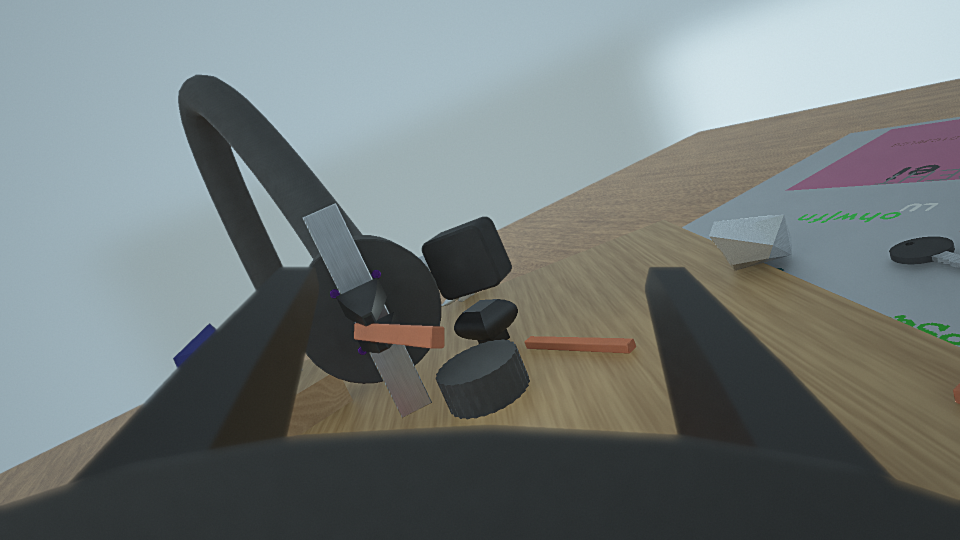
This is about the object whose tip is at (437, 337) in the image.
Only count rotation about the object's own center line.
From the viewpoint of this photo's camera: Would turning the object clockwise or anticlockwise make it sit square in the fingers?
anticlockwise
